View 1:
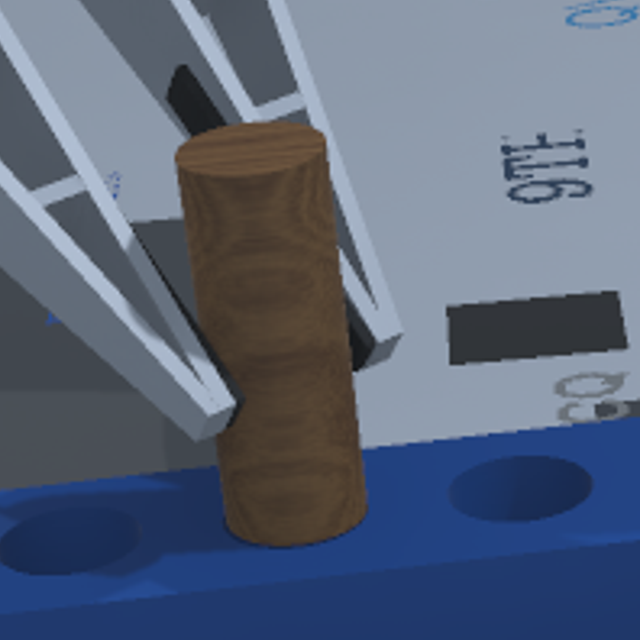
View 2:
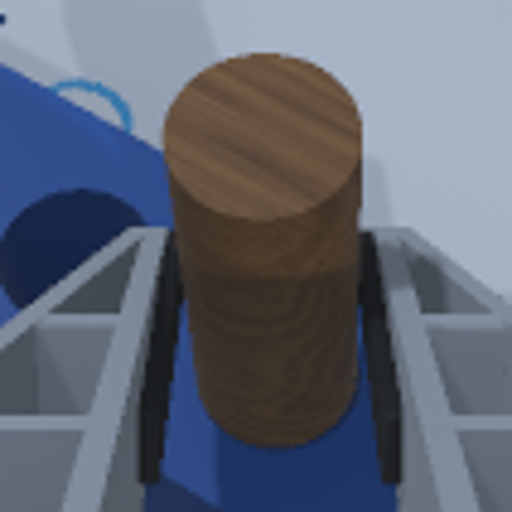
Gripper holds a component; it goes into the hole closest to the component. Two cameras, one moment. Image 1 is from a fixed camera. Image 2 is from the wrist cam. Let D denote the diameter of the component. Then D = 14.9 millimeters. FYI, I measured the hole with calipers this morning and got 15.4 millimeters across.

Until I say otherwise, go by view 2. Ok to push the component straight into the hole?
Yes. It's lined up and straight, so push it straight in.
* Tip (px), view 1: (296, 512)
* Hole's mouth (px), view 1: (295, 514)
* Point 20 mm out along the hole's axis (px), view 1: (272, 338)
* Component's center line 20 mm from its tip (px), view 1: (274, 335)
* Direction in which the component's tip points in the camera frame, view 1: [0.09, 0.83, 0.54]
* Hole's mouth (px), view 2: (278, 374)
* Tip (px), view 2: (276, 373)
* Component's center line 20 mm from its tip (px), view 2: (270, 266)
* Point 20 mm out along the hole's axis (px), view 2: (273, 267)
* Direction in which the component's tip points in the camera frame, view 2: [0.03, 0.56, 0.83]
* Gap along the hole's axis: 0 mm
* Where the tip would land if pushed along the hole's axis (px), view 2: (276, 374)
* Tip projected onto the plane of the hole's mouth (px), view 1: (297, 513)
